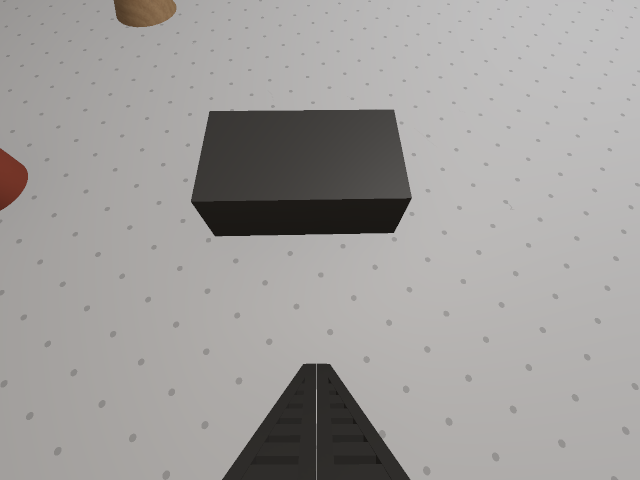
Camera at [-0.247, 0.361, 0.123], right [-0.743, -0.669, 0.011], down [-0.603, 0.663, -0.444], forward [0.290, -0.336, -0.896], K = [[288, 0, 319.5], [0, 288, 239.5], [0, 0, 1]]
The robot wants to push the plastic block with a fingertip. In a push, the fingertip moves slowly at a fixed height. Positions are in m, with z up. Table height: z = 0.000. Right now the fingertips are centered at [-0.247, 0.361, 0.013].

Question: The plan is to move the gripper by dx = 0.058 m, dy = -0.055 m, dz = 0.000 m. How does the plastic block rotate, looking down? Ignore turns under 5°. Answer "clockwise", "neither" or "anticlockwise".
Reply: neither

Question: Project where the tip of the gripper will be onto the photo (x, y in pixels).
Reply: [304, 191]

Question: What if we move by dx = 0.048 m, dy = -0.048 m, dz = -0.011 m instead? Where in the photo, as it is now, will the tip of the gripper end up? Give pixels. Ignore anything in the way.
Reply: [310, 223]

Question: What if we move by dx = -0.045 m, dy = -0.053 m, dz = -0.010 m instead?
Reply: [493, 356]
